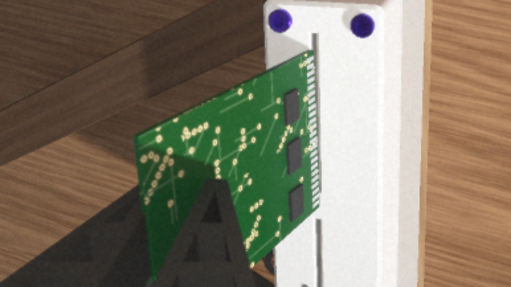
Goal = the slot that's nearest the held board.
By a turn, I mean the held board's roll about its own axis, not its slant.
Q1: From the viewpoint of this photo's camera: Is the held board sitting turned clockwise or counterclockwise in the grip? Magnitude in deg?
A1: Counterclockwise, 1.2°
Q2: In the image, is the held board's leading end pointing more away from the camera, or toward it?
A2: Away
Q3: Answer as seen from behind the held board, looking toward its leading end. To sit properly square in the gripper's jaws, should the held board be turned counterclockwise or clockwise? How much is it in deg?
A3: Clockwise, 1.2°
